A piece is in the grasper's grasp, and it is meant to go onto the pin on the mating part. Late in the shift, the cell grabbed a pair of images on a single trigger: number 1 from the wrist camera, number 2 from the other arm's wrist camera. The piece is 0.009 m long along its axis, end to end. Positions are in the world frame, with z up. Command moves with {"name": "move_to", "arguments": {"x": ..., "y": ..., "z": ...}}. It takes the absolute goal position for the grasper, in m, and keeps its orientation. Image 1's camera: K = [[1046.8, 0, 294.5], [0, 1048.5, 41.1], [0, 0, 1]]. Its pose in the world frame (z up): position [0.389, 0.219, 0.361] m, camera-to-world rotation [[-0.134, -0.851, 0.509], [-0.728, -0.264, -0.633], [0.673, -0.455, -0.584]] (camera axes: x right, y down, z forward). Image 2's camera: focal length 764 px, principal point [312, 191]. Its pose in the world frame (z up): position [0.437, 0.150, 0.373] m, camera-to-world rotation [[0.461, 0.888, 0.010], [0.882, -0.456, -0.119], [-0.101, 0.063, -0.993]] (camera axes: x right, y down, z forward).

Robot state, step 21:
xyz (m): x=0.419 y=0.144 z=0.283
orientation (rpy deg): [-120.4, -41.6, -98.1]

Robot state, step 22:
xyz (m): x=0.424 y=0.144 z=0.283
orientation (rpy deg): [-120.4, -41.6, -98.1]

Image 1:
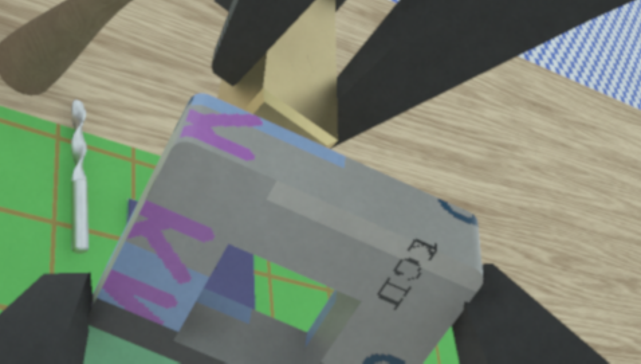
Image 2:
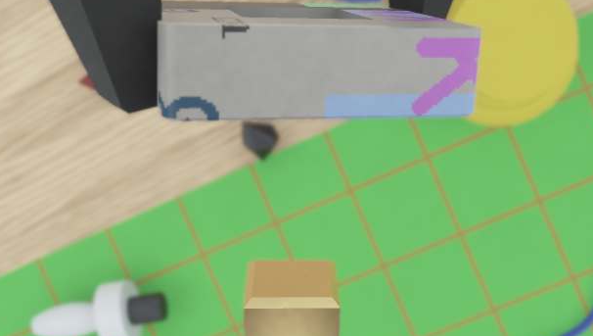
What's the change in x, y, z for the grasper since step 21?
x=0.005 y=0.000 z=0.000

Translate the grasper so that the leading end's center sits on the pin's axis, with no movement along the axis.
{"name": "move_to", "arguments": {"x": 0.423, "y": 0.144, "z": 0.280}}
